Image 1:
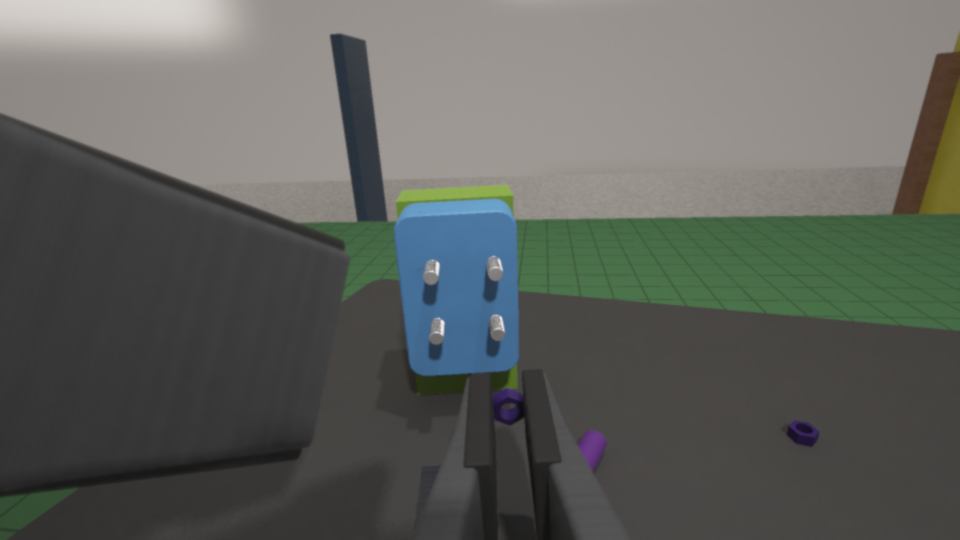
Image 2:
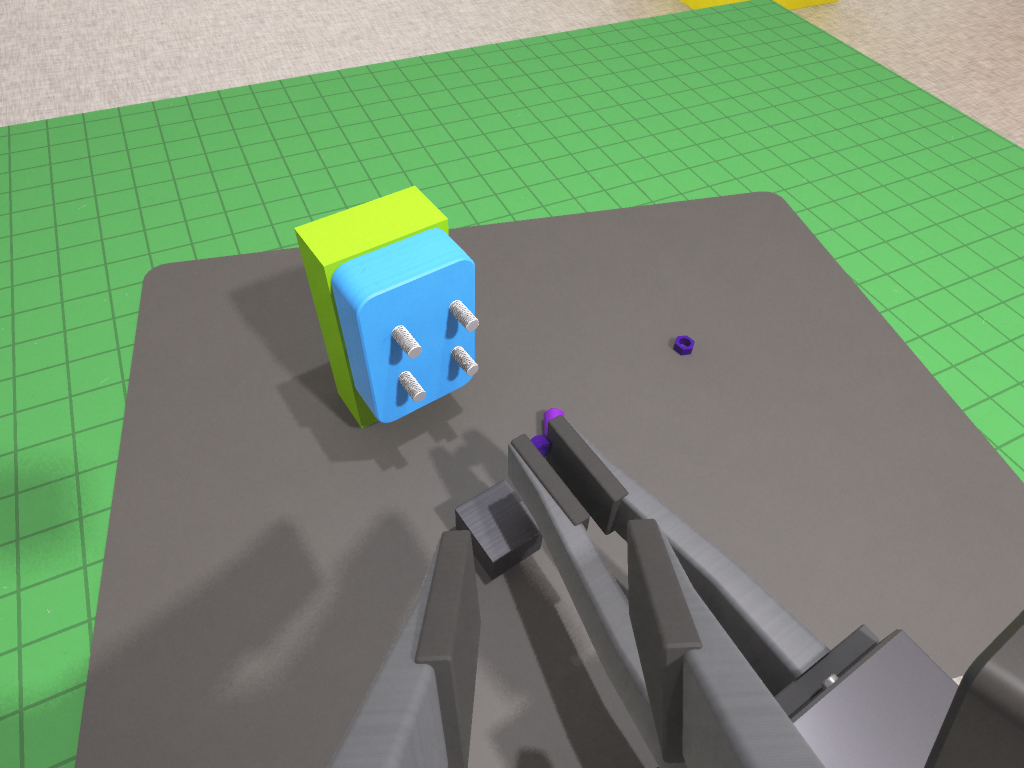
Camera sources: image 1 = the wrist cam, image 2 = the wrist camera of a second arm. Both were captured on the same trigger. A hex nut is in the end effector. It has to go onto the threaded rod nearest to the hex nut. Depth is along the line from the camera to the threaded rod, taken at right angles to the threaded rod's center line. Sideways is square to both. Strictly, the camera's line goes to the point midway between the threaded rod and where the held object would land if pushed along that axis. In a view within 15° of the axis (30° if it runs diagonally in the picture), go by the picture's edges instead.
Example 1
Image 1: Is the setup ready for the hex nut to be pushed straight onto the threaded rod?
No. Shift the hex nut 0.8 mm towards the camera. Then slide it straight on.
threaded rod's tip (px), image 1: [498, 335]
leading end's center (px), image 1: [507, 401]
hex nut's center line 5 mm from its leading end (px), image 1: [509, 411]
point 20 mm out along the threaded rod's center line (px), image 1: [502, 361]
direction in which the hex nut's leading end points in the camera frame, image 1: [-0.04, -0.36, 0.93]
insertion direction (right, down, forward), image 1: [-0.04, -0.36, 0.93]
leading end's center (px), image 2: [533, 443]
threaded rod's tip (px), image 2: [473, 370]
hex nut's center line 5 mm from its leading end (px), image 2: [541, 452]
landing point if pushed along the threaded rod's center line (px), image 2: [472, 371]
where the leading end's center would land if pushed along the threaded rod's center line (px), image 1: [498, 336]
